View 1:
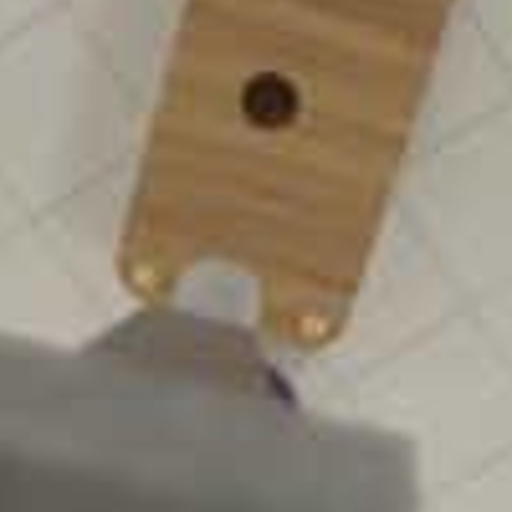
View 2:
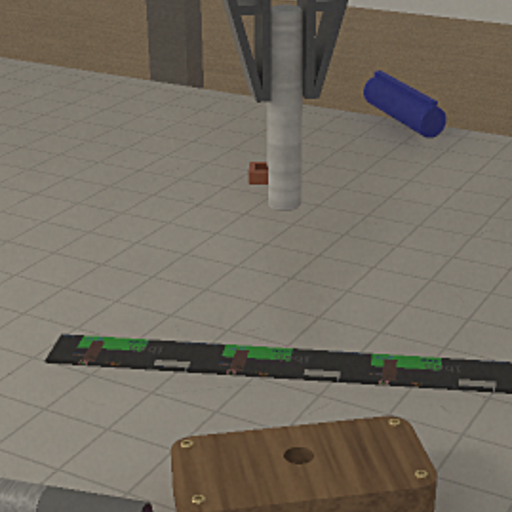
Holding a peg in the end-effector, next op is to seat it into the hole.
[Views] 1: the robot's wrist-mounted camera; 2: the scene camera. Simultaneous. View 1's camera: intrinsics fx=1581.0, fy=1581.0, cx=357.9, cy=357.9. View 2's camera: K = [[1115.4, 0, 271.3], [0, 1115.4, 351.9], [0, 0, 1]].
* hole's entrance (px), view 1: (269,101)
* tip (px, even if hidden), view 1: (219,295)
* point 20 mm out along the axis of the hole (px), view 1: (262,128)
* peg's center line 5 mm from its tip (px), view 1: (215,309)
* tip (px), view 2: (284,205)
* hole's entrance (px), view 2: (298,455)
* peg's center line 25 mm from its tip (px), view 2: (284,118)
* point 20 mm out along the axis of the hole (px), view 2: (299,401)
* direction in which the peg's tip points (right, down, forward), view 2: [0.00, 0.87, 0.49]
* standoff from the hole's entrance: 85.4 mm
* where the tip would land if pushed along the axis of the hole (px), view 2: (283,458)
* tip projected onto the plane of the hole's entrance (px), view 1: (264,130)

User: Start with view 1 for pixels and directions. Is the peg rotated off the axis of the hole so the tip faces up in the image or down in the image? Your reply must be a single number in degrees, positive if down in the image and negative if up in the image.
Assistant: 0.0

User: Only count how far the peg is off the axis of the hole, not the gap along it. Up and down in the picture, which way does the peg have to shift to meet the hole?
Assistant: Up

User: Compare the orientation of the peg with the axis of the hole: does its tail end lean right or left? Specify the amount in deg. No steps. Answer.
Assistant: 0.0°
